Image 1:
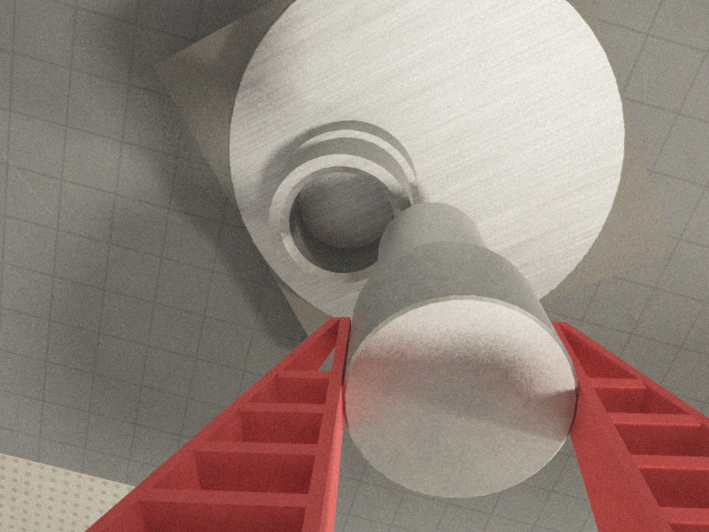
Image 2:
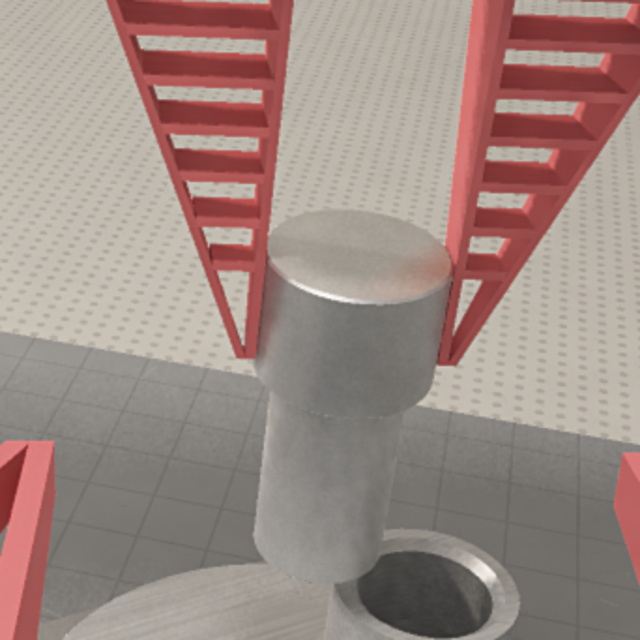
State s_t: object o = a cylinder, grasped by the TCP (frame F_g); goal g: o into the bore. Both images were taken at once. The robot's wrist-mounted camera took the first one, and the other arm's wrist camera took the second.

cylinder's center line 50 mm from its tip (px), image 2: (346, 335)

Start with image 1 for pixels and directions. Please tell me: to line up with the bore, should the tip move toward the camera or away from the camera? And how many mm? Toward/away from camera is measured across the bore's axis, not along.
toward, 3.4 mm
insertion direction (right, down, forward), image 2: [-0.04, 0.87, 0.50]
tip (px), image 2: (316, 545)
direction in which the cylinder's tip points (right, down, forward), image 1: [0.05, -0.35, 0.94]
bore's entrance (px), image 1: (341, 226)

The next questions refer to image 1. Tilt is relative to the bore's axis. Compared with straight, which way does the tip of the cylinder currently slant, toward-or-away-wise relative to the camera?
Away from the camera
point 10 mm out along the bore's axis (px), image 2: (433, 546)
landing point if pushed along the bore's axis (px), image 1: (429, 242)
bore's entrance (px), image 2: (425, 585)
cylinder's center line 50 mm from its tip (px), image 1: (448, 347)
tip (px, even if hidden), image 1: (430, 251)
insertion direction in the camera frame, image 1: [0.06, -0.38, 0.92]
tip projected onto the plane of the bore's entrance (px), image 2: (313, 569)

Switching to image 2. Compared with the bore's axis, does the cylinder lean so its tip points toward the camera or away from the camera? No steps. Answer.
away

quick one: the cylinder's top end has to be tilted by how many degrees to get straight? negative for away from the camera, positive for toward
-2°

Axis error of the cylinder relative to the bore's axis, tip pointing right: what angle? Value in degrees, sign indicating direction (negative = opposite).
0
